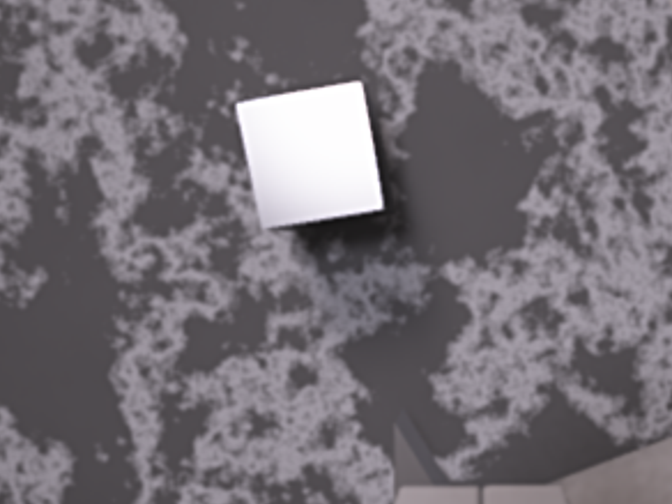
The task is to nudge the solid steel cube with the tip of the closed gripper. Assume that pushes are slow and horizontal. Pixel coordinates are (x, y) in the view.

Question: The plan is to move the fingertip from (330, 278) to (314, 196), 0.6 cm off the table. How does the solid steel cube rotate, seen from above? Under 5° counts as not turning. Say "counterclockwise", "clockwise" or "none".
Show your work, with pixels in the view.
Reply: In the view, it goes mostly up.
The center of mass is at (322, 163). Projected to the push's height, it's at (329, 167).
The push's line passes left of the center of mass.
Pushing up, left of the center of mass, turns it clockwise.
Answer: clockwise
